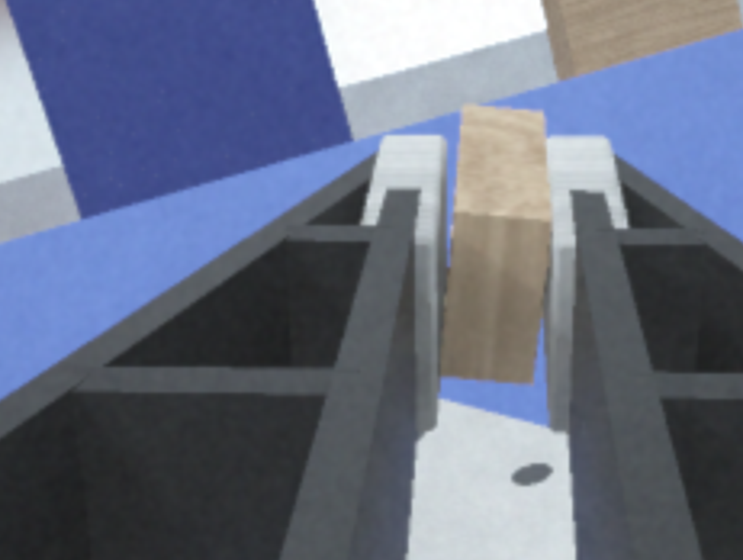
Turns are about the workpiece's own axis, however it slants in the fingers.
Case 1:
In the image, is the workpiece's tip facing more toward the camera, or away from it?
away
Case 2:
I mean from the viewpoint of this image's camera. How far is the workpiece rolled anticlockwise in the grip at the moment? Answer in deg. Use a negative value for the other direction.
-5
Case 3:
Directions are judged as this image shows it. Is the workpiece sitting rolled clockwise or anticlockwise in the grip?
clockwise
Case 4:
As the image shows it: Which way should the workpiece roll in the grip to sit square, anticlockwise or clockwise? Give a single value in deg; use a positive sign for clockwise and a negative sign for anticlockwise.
-5
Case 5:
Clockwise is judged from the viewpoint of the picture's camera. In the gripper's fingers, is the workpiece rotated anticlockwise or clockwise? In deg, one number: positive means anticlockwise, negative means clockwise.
-5
